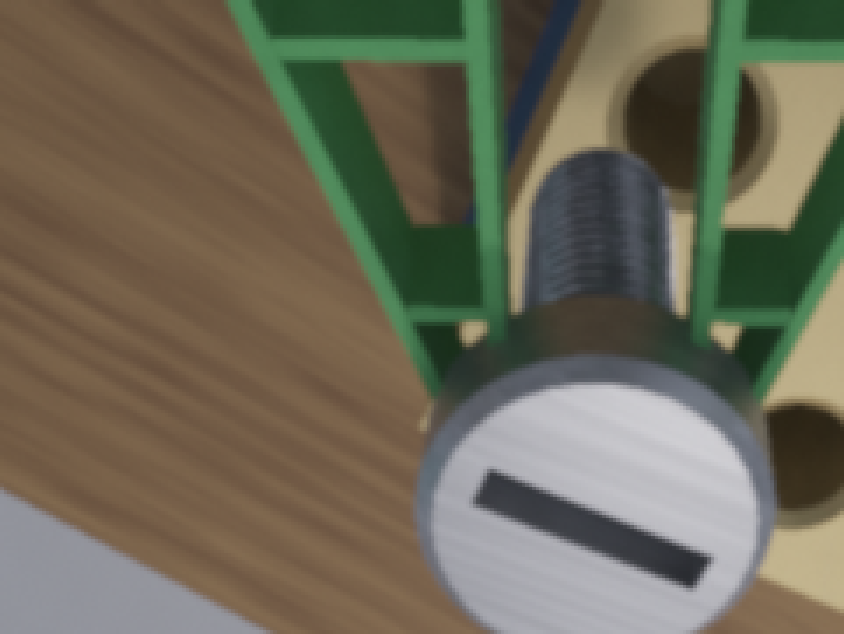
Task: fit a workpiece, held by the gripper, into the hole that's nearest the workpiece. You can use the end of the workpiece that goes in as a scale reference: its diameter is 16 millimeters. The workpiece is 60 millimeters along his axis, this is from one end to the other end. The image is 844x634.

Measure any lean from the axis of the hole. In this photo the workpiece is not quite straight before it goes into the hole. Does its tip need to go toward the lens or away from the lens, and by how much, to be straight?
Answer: Away from the lens, 2°

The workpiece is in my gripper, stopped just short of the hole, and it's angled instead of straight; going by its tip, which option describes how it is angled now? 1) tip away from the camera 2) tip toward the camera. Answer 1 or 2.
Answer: 2

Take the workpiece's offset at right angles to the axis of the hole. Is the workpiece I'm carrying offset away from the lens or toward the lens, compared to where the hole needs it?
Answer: It's offset away from the lens.

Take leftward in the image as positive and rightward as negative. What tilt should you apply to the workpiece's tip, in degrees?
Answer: -2°

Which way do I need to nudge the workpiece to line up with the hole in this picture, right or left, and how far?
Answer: Right, 10.1 mm

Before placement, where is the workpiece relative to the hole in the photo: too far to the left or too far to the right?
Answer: It's too far to the left.

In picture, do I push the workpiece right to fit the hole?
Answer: Yes
